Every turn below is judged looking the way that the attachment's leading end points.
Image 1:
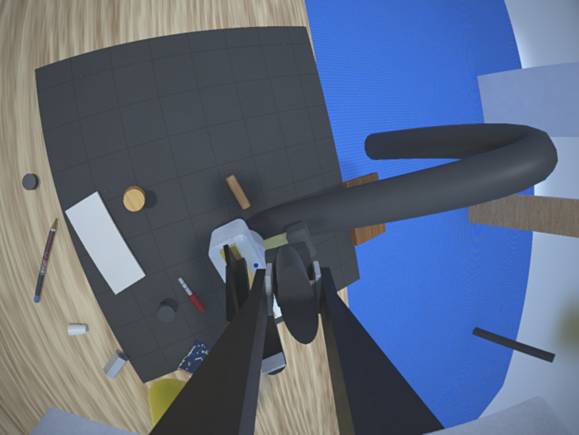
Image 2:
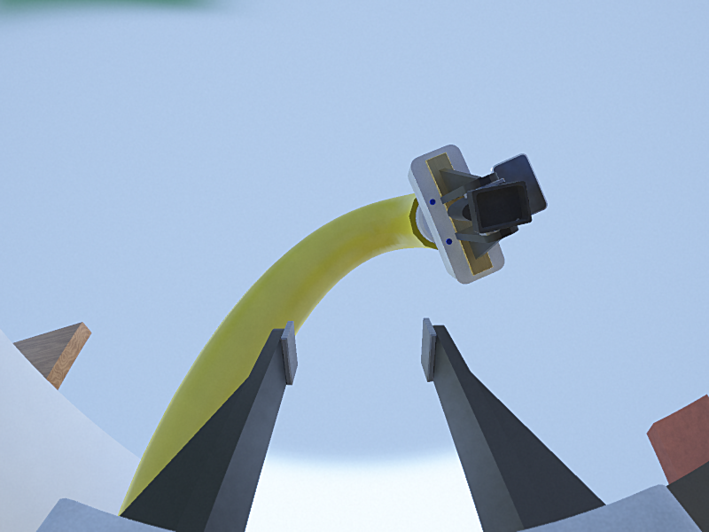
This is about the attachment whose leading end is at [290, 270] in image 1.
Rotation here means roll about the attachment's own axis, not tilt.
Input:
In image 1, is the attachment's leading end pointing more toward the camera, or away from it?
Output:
away
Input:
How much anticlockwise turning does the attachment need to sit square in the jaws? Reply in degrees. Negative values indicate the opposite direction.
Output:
-10.3
